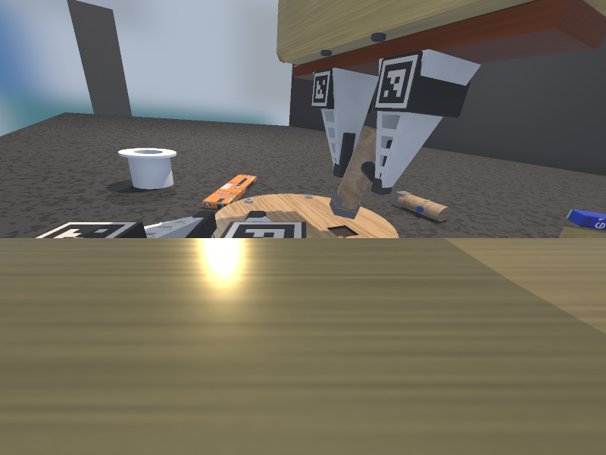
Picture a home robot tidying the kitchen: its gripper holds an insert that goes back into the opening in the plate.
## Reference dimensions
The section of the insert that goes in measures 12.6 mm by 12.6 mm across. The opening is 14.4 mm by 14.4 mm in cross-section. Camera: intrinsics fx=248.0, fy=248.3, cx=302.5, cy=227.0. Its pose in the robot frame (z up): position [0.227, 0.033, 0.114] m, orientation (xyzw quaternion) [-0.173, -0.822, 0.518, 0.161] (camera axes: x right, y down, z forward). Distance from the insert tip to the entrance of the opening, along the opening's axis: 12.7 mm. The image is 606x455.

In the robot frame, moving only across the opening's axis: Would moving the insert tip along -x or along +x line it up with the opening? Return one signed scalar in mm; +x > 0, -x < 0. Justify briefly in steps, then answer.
Move right ≈ 2.6 mm, along [-0.78, 0.62, 0.00]
Move farther from the camera ≈ 1.9 mm, along [-0.62, -0.78, 0.00]
x: 2.6 × -0.78 + 1.9 × -0.62 = -3.2 mm
Answer: -3.2
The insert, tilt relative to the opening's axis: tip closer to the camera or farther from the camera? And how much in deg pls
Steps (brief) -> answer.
If it were straight, the insert would be seen about 70° from end-on
It's seen about 68° from end-on
Its rear end leans 70 - 68 = 2° closer to the camera, so its tip points farther from the camera
Answer: 2° farther
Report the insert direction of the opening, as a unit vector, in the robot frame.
[0.00, 0.00, -1.00]
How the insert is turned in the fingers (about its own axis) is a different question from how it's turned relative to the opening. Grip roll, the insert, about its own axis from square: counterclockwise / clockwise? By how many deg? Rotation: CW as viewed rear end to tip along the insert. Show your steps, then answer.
Across its tip, its midline runs from x=331, y=209 to x=350, y=214
Square in the fingers, that would run from x=332, y=211 to x=349, y=212
So it's rolled about 17° clockwise
Answer: 17° clockwise
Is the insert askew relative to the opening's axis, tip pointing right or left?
Left
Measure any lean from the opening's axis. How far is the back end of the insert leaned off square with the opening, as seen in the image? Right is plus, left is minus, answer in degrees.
14°
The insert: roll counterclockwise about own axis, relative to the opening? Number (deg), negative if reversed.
-18
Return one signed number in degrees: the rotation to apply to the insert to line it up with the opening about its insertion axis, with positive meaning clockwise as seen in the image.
-18
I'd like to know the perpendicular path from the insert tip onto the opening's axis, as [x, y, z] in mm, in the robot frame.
[-3.2, 0.1, 0.0]
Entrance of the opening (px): x=342, y=231
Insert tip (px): x=341, y=212
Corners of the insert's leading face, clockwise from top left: x=329, y=205, x=347, y=209, x=353, y=219, x=334, y=215
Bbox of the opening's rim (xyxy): [326, 225, 359, 238]
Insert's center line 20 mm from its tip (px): x=355, y=180
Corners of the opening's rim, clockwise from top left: x=326, y=227, x=345, y=225, x=359, y=234, x=339, y=238
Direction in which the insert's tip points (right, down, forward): [-0.30, 0.83, 0.47]
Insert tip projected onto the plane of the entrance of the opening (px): x=338, y=231
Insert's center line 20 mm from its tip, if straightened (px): x=346, y=177
